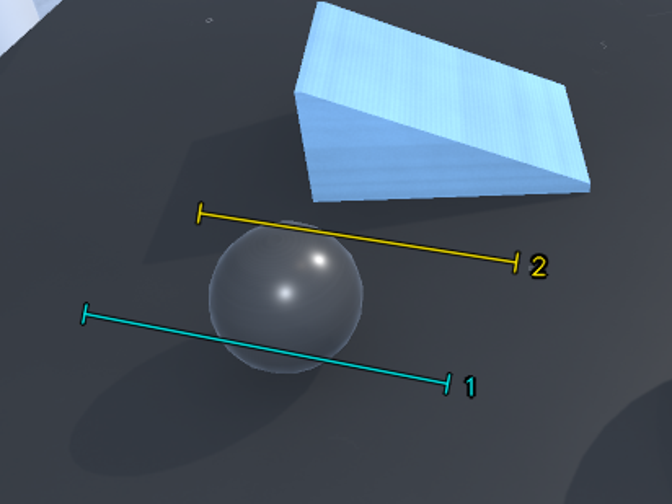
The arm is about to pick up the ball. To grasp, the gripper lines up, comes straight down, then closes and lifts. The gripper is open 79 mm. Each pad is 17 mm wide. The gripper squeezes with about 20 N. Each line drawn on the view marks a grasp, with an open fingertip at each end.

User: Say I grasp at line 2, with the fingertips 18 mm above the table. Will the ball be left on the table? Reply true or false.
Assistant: true
